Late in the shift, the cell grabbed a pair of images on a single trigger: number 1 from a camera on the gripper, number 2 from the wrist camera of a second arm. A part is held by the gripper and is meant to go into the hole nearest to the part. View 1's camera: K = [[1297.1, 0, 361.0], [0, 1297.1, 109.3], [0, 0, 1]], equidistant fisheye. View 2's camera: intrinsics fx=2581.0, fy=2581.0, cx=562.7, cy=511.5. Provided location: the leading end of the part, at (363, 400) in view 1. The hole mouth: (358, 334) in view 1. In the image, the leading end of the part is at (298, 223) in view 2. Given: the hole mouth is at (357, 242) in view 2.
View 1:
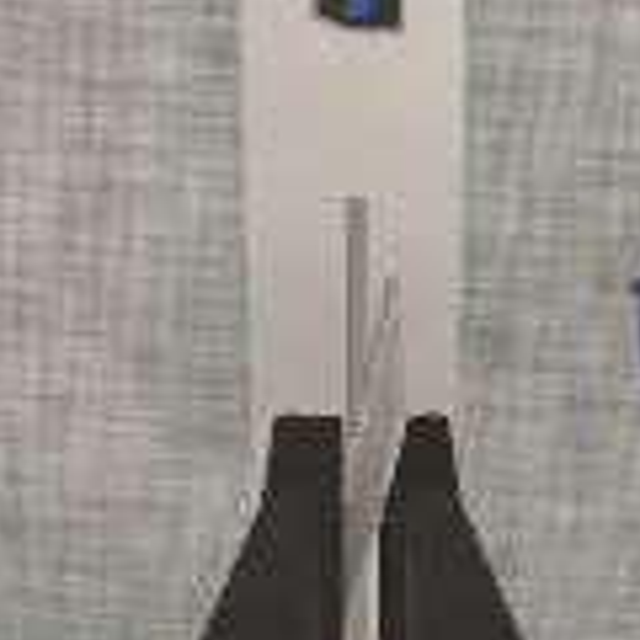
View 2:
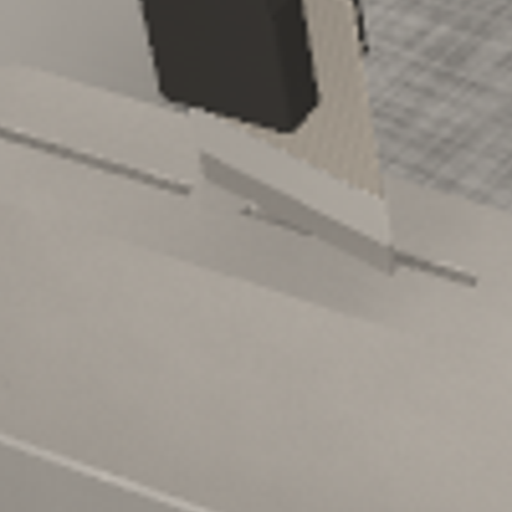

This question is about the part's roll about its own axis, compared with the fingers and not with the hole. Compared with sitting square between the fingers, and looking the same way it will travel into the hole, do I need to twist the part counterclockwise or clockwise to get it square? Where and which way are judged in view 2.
counterclockwise
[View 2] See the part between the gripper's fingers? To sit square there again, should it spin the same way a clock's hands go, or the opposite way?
It should spin the opposite way to a clock's hands, by 12°.
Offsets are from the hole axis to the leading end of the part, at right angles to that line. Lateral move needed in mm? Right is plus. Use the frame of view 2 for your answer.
6 mm
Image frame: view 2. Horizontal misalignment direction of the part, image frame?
left
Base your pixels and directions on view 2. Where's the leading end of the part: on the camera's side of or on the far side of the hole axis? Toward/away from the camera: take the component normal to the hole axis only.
Far side
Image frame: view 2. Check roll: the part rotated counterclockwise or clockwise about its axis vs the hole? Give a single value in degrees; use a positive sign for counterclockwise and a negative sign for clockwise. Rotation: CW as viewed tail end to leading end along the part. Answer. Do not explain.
-12
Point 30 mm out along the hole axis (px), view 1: (352, 461)
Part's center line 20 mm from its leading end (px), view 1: (363, 491)
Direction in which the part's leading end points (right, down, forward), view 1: [0.00, -0.20, 0.98]
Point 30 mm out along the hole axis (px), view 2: (325, 5)
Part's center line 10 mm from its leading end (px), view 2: (284, 148)
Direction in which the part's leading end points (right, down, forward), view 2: [0.07, 0.70, 0.72]
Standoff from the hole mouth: 1 mm
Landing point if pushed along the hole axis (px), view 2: (298, 228)
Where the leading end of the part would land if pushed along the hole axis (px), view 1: (363, 397)
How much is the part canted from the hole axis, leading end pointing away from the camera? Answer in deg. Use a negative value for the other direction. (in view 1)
-1
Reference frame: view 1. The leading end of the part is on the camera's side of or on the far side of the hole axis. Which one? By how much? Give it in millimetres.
7 mm to the far side
